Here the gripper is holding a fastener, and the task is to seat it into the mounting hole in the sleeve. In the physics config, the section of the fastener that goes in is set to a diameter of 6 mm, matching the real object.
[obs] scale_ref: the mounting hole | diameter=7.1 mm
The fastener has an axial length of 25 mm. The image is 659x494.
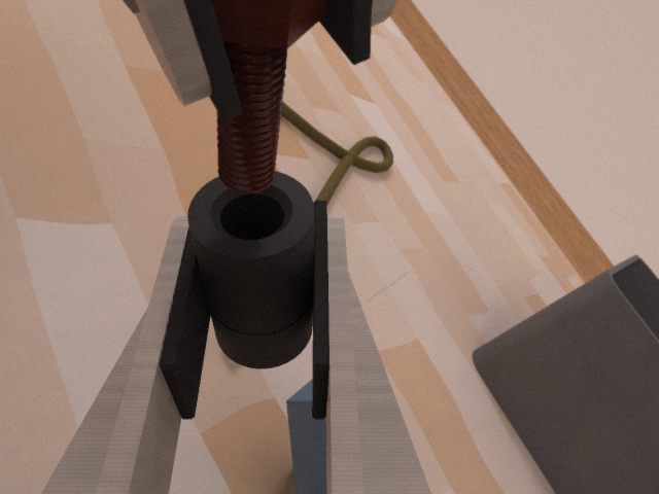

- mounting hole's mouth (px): (251,210)
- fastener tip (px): (246,174)
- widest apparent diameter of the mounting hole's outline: 65 px
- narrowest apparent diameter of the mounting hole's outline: 46 px
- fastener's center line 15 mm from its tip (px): (252,53)
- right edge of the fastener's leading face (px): (273,174)
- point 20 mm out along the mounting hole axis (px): (232,38)
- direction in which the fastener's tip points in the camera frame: [-0.16, 0.56, 0.81]
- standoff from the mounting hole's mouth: 0.0041 m
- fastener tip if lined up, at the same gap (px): (248,182)
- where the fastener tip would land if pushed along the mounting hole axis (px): (249,202)
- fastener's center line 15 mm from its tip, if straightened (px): (231,41)
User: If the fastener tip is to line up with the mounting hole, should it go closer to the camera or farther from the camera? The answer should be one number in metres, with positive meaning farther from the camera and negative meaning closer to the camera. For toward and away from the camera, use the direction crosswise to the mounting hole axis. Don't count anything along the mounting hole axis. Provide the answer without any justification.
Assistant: -0.0013
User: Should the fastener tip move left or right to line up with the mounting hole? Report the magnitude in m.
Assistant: right, 0.0001 m
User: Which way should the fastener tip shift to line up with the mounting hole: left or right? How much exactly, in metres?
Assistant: right, 0.0001 m
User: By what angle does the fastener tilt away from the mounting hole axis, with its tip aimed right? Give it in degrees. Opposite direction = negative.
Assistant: -6
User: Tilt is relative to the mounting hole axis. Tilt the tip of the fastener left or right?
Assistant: Right
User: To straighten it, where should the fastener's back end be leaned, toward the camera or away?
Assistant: It should be leaned away from the camera.
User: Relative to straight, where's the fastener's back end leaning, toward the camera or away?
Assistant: It's leaning toward the camera.
